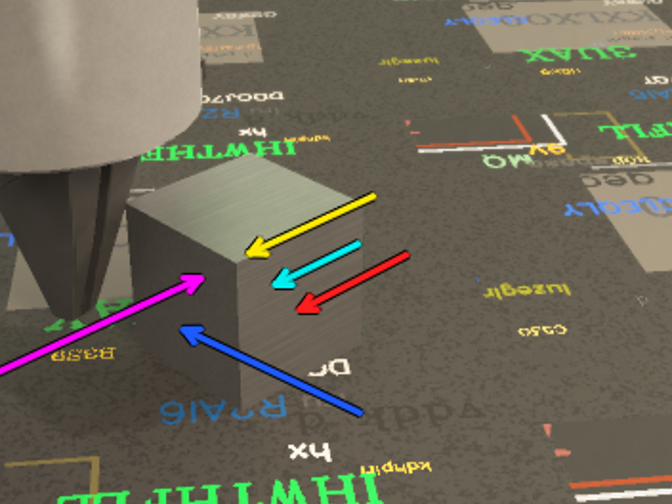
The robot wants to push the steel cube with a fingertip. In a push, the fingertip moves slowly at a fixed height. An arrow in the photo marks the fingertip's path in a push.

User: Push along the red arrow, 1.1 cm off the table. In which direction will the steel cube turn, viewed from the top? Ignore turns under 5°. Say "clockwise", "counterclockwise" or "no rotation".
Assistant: clockwise

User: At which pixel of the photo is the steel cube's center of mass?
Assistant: (246, 275)
